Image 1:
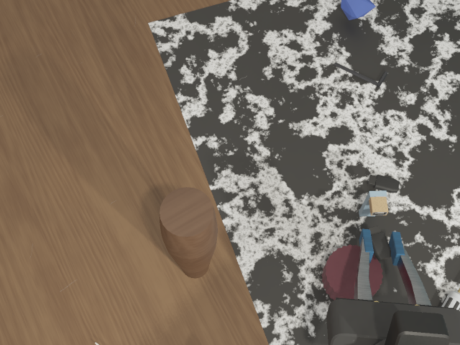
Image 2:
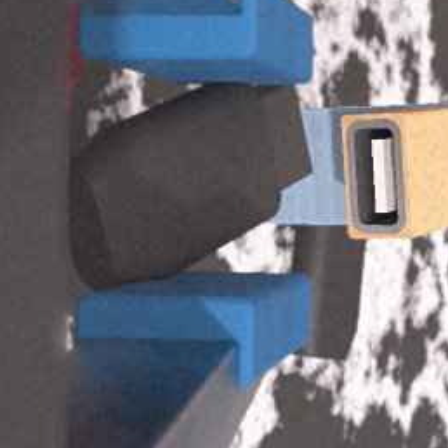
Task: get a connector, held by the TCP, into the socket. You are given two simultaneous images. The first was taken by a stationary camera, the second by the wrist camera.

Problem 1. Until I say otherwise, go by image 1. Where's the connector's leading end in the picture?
[373, 227]
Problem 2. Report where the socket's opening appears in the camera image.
[379, 213]
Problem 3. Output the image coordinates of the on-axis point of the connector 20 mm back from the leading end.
[380, 246]
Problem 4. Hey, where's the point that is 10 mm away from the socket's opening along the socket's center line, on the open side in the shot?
[380, 223]
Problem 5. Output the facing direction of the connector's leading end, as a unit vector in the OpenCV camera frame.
[-0.27, -0.90, 0.33]
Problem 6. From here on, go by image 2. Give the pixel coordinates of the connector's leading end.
[288, 127]
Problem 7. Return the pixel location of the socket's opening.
[375, 176]
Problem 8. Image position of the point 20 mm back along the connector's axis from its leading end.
[171, 186]
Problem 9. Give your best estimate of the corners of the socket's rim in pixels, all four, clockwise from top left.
[353, 128], [393, 127], [398, 225], [359, 225]
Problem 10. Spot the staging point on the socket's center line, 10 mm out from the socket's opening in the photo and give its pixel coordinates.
[332, 185]
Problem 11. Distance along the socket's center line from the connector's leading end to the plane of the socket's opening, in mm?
13.0 mm
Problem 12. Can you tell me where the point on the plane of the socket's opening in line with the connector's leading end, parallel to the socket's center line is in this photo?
[348, 120]
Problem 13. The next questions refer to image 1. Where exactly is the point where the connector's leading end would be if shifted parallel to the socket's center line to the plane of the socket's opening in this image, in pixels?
[371, 215]
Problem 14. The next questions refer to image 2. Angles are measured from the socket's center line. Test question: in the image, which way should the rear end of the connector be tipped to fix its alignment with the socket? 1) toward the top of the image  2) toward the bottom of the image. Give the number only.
1
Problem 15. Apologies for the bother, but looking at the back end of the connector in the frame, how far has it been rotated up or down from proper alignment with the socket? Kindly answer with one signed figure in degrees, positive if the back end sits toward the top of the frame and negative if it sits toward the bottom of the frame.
-14°
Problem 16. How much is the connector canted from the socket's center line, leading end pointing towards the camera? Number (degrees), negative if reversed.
7
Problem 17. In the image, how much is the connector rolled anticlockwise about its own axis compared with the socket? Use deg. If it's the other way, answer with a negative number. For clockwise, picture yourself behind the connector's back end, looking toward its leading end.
-1
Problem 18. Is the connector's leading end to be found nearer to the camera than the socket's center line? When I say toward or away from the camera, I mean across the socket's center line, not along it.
No
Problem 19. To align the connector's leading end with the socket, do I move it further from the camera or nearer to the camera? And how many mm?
2.9 mm nearer
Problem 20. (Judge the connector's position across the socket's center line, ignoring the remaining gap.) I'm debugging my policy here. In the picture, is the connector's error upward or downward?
Upward
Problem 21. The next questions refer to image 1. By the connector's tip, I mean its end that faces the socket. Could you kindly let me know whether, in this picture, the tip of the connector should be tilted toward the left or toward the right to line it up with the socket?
The tip should be tilted toward the right.
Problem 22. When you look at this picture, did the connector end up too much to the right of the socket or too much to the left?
left
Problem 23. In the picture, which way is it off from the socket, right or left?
left
